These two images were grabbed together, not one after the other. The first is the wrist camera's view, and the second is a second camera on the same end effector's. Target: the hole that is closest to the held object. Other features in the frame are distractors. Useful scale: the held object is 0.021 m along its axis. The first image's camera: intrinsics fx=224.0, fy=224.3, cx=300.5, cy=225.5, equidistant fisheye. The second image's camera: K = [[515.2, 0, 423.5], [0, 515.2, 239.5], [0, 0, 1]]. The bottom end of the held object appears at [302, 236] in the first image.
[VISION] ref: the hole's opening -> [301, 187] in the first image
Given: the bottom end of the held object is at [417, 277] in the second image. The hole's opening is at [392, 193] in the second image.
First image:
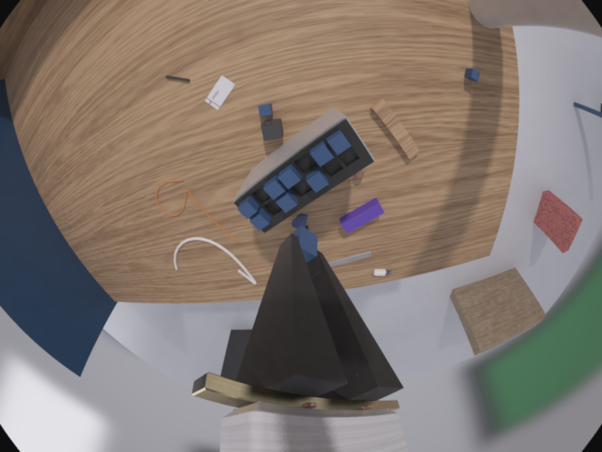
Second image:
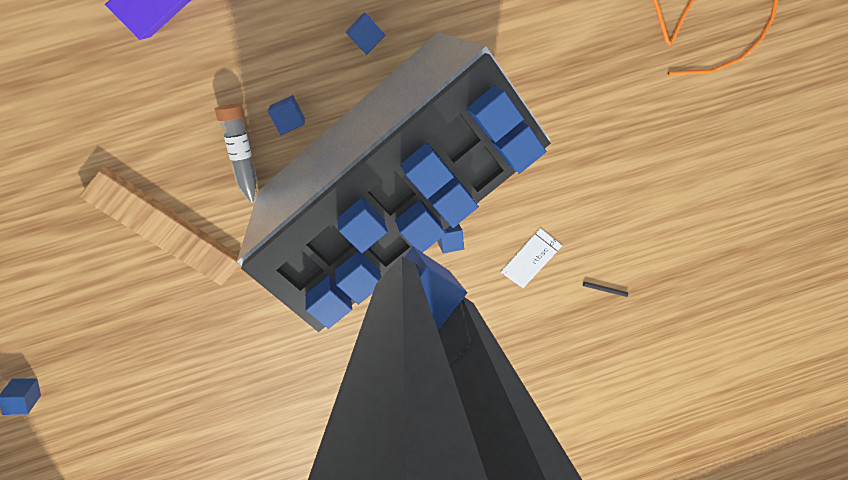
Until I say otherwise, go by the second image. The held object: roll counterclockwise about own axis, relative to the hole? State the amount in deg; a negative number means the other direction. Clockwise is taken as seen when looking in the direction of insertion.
12.1
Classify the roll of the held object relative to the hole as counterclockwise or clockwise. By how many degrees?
counterclockwise, 12.1°
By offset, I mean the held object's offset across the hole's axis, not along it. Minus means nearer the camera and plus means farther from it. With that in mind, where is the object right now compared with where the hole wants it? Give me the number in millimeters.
-1.6 mm
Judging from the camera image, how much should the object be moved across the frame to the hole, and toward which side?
2.4 mm toward the right
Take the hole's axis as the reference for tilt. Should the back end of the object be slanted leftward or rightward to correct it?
It should be slanted leftward.
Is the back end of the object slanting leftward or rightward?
It slants rightward.
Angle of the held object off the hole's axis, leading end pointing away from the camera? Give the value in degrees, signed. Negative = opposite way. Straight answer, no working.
6.7
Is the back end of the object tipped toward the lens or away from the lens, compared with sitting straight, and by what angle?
Toward the lens, 6.7°
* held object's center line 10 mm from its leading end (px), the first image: [301, 245]
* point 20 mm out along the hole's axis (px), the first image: [301, 195]
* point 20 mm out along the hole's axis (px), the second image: [397, 207]
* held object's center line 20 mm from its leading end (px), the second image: [430, 299]
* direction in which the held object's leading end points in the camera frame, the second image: [-0.23, -0.29, 0.93]
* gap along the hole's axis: 90.2 mm
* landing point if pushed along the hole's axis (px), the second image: [386, 192]
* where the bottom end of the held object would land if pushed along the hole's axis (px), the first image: [304, 188]
